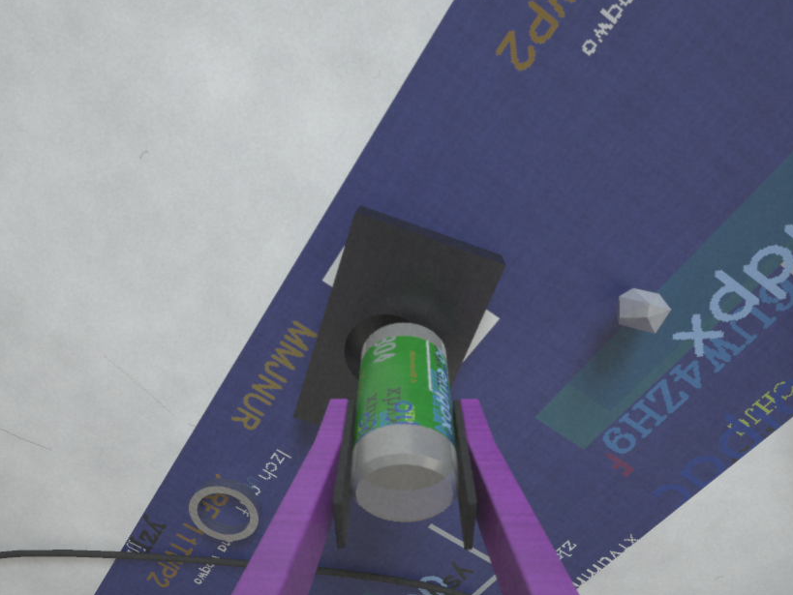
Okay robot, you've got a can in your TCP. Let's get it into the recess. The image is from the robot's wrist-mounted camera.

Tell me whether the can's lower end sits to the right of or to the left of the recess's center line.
right
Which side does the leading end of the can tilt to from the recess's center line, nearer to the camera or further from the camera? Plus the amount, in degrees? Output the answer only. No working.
13.8 deg nearer
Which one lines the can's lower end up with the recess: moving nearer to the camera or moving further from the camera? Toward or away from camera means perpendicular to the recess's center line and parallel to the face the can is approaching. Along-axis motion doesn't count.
further
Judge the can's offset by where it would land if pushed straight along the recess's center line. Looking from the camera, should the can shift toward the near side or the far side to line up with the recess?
Far side
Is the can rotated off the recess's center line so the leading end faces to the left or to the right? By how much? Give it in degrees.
4.7 deg left
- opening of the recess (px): [386, 353]
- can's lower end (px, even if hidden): [403, 353]
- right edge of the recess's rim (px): [428, 360]
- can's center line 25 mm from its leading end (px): [403, 401]
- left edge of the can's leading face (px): [367, 349]
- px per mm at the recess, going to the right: 2.6
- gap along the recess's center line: 3.5 mm
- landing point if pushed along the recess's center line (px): [404, 349]
